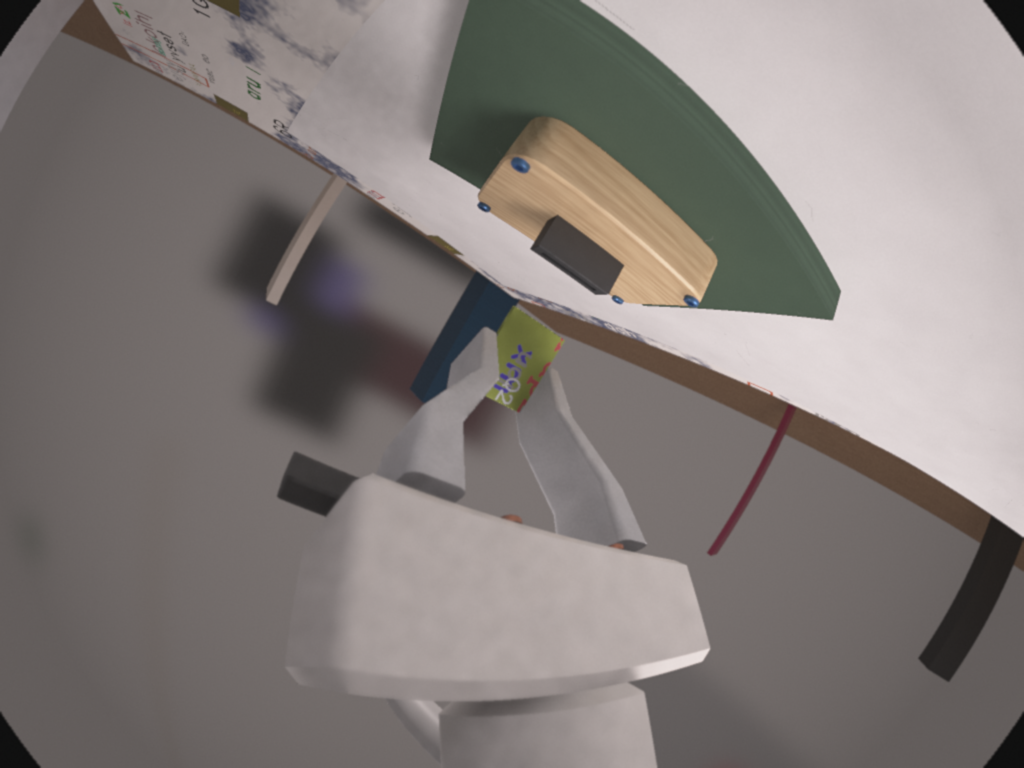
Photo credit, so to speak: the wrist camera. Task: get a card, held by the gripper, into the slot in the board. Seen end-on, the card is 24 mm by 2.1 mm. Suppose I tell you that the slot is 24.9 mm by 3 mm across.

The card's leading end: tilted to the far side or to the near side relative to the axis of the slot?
Near side

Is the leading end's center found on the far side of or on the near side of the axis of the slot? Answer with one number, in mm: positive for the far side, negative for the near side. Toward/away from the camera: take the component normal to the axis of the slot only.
0.0

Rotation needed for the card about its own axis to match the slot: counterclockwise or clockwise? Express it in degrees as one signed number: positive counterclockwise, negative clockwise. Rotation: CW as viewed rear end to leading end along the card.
9

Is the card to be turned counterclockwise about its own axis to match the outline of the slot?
Yes

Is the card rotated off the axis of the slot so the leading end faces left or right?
Right

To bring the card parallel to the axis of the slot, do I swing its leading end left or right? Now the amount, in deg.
2 degrees left
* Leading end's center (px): [540, 323]
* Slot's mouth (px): [569, 271]
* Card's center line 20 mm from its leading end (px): [510, 371]
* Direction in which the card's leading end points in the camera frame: [0.52, -0.85, -0.08]
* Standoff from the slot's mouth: 22.1 mm
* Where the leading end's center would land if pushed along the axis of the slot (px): [569, 272]
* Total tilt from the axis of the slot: 3 degrees
